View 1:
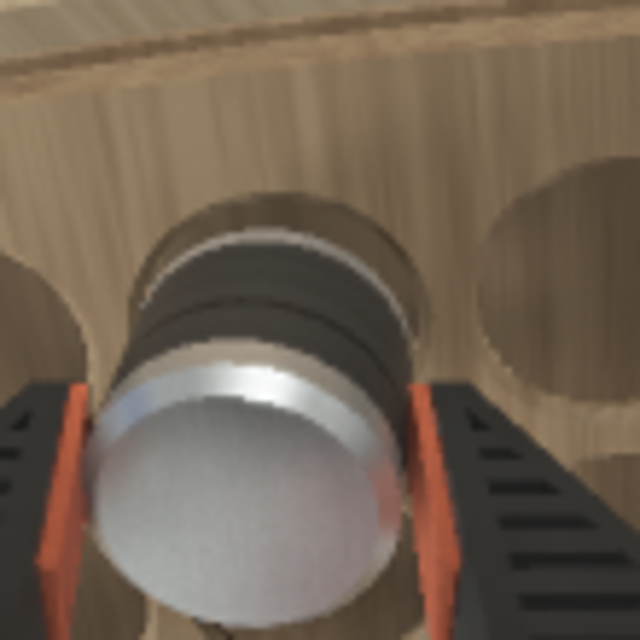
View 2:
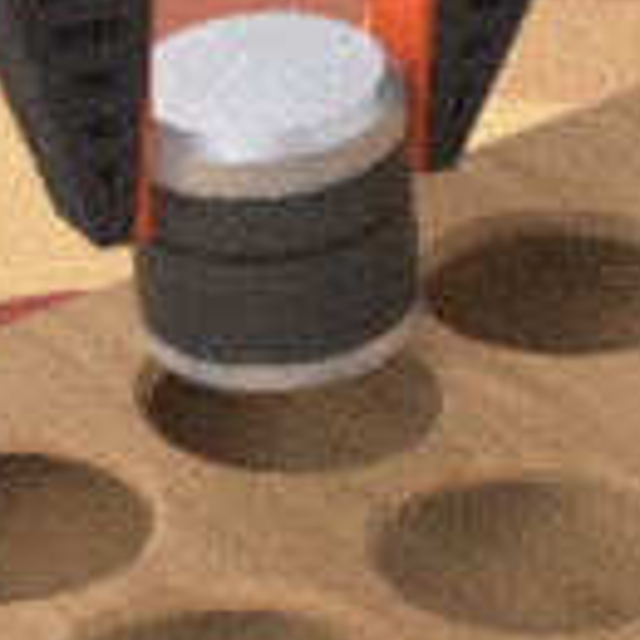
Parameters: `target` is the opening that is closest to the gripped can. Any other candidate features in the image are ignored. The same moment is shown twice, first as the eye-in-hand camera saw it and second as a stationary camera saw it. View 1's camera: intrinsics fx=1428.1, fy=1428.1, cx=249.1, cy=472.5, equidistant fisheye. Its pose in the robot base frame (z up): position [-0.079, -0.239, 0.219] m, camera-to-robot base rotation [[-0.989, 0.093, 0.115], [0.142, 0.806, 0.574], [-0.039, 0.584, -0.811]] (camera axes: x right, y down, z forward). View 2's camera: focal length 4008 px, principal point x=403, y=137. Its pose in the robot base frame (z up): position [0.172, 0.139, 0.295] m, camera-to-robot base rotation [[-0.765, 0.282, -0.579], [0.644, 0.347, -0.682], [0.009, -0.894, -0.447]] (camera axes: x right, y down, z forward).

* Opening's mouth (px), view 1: x=279, y=330
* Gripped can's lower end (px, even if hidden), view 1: x=275, y=346
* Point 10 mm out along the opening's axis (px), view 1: x=277, y=375
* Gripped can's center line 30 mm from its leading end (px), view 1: x=238, y=507
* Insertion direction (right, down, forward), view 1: [0.04, -0.58, 0.81]
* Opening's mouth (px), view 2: x=295, y=389
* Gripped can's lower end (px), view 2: x=283, y=327
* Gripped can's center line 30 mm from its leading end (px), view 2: x=258, y=85
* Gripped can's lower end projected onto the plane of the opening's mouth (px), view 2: x=283, y=382
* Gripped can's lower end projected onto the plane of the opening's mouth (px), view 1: x=277, y=316

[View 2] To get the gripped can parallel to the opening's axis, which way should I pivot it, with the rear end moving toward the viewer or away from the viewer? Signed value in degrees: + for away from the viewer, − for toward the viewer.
2.5

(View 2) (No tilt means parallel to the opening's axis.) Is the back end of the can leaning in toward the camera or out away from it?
toward

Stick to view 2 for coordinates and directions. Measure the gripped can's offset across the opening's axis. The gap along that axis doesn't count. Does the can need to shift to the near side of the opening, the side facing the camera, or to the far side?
near

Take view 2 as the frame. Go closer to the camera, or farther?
Closer.

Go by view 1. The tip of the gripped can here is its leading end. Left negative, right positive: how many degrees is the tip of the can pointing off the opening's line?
5.3°

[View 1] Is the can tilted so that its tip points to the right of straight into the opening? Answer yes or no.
yes
